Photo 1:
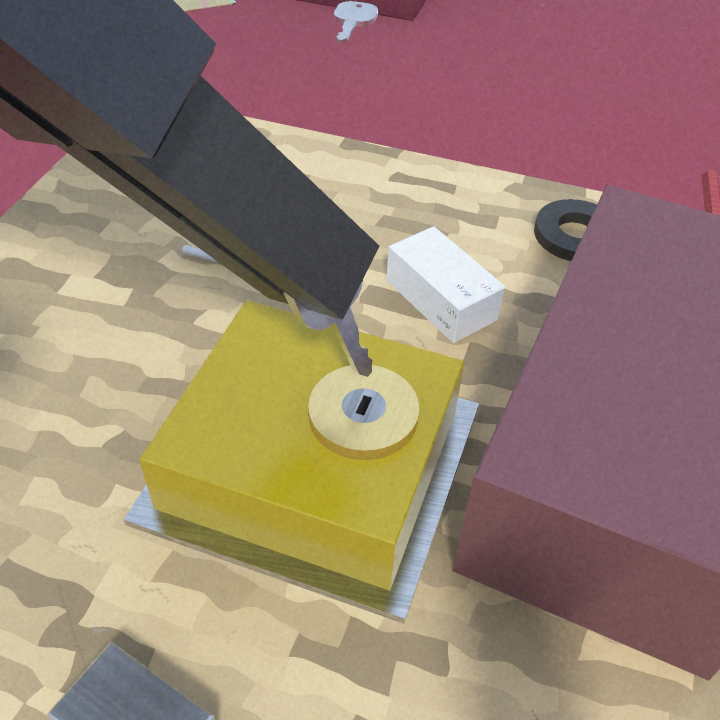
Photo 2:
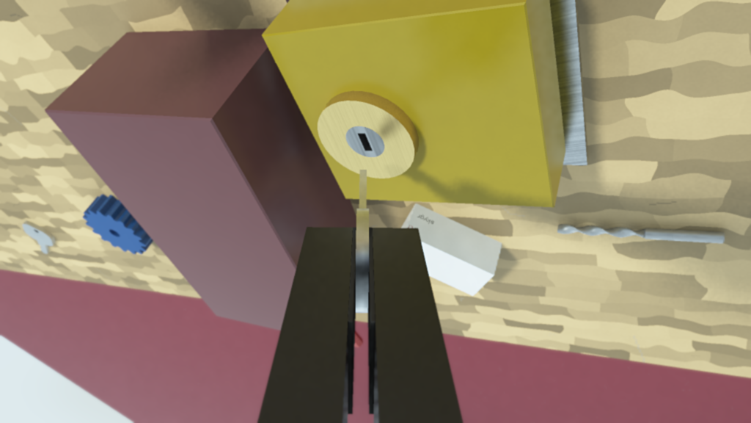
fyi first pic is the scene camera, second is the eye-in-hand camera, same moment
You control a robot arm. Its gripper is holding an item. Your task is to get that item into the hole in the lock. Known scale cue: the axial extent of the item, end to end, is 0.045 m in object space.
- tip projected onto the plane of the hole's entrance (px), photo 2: (372, 153)
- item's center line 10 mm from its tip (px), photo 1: (355, 346)
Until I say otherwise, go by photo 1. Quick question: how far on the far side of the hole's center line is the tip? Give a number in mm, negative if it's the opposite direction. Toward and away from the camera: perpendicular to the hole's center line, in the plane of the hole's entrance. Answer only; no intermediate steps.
4
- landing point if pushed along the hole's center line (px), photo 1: (366, 393)
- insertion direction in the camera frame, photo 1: [-0.03, 0.67, 0.74]
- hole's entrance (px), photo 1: (363, 405)
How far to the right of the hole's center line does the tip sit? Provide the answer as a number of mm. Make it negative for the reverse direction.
0
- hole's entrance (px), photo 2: (365, 142)
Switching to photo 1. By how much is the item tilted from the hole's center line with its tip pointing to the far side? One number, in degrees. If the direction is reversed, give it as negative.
-6.0
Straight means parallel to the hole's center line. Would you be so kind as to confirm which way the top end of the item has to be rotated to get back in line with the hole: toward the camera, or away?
Toward
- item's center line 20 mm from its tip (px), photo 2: (362, 221)
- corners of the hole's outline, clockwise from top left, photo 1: (363, 395), (372, 397), (364, 415), (355, 413)
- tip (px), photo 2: (363, 172)
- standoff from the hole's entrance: 8 mm
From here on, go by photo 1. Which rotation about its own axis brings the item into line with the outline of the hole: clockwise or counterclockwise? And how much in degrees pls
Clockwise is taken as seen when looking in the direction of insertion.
19.5° counterclockwise
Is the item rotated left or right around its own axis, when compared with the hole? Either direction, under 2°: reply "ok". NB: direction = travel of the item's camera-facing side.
left
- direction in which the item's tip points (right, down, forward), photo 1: [0.33, 0.72, 0.62]
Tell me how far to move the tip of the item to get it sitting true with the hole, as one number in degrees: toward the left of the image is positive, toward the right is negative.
20.8°
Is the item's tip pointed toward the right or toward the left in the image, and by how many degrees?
Toward the right, 20.8°
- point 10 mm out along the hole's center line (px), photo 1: (365, 381)
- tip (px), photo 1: (367, 373)
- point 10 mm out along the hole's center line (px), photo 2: (352, 165)
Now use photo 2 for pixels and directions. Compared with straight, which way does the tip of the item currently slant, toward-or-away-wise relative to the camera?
Away from the camera
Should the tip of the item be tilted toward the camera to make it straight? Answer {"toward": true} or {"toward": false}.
{"toward": true}
